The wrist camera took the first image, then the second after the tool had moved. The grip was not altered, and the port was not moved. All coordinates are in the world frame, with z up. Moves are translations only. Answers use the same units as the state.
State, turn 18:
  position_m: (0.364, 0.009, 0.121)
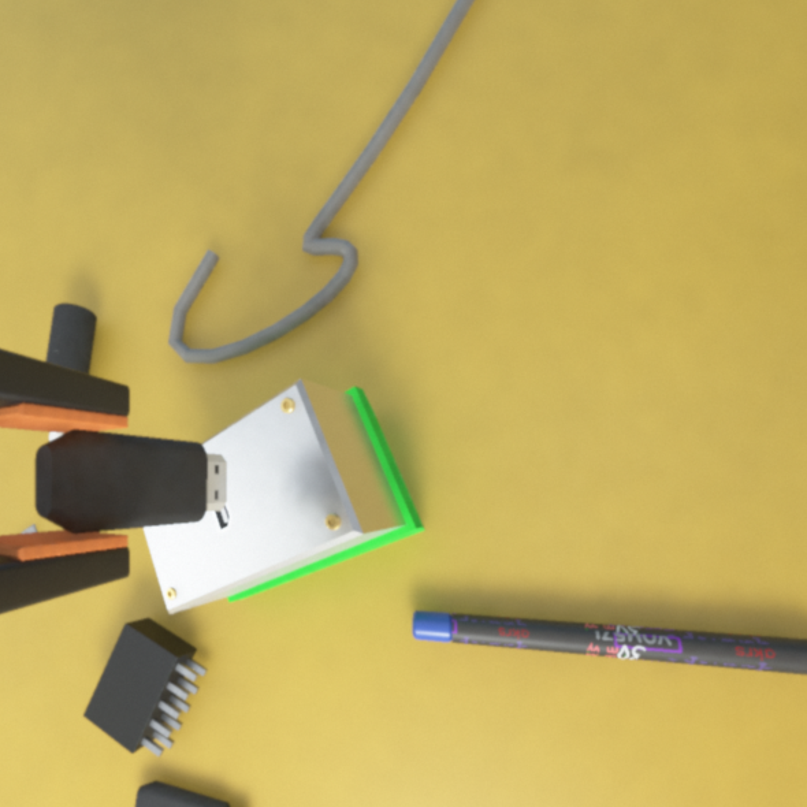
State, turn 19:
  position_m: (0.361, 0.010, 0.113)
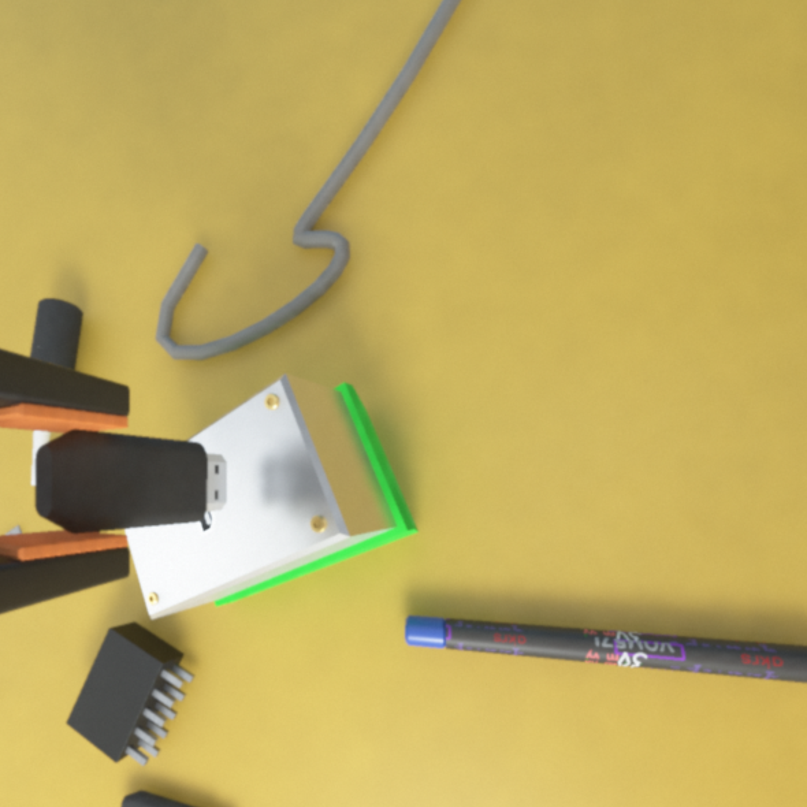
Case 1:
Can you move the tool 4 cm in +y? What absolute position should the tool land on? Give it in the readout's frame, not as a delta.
(0.361, 0.050, 0.113)
